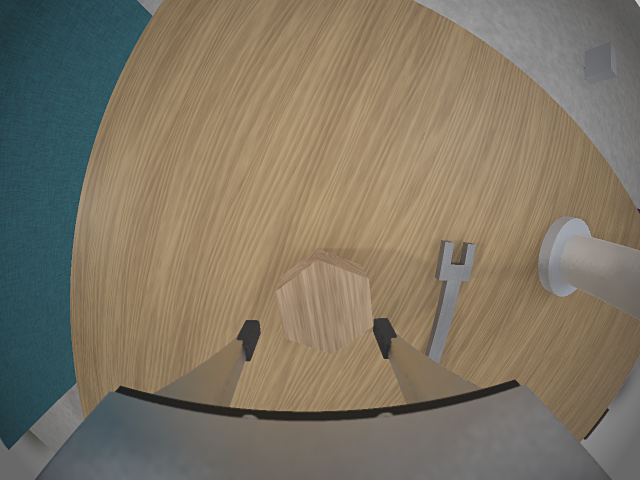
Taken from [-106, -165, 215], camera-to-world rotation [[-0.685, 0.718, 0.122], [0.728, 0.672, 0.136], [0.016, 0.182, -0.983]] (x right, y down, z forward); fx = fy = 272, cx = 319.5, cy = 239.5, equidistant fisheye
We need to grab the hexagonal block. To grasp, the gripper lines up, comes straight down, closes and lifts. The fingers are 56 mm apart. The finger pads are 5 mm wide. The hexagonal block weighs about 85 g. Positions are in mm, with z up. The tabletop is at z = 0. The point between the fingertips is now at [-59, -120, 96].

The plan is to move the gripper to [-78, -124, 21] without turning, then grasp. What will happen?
It slips out as the fingers close.

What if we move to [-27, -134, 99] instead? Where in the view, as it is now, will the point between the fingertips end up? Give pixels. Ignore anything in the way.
[255, 351]

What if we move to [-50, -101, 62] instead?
[329, 328]

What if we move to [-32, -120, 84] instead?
[284, 345]

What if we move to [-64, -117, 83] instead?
[329, 312]

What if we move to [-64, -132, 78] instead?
[308, 291]

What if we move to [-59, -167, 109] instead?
[235, 272]

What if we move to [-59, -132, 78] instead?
[301, 298]

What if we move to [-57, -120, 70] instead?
[314, 307]
